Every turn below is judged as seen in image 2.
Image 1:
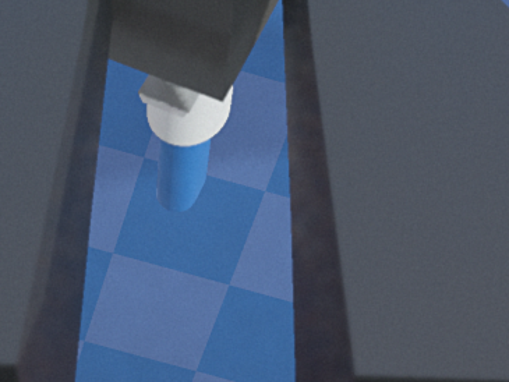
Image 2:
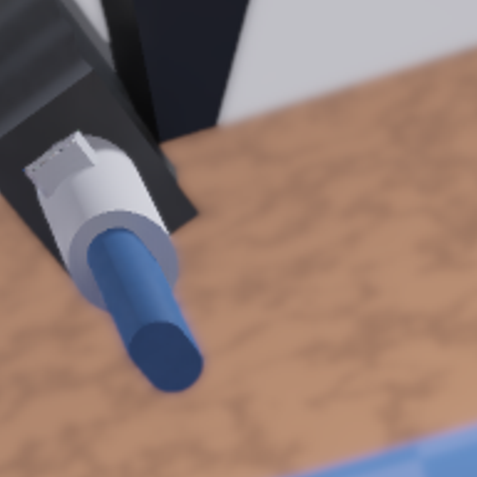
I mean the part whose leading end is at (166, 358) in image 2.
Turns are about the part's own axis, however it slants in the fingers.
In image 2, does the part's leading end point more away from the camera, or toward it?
Toward
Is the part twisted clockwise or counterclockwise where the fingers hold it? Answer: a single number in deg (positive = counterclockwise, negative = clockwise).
22
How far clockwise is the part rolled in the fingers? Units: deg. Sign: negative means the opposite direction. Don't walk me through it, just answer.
-22
